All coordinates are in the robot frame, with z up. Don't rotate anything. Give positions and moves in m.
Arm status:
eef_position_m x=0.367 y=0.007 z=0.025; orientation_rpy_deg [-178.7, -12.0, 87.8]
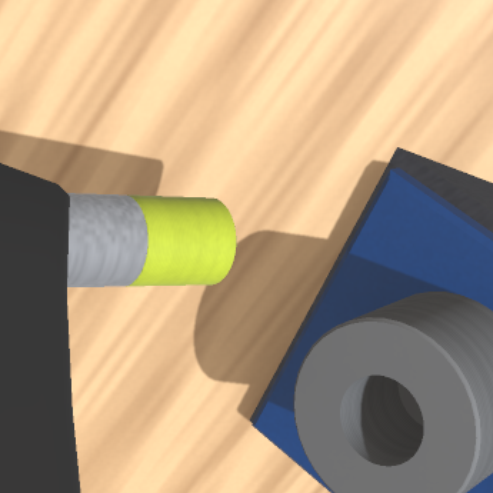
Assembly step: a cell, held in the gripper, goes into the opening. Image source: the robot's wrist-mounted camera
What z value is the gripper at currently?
0.025 m

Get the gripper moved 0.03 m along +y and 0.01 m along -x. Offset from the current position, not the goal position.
x=-0.010 y=0.030 z=0.000
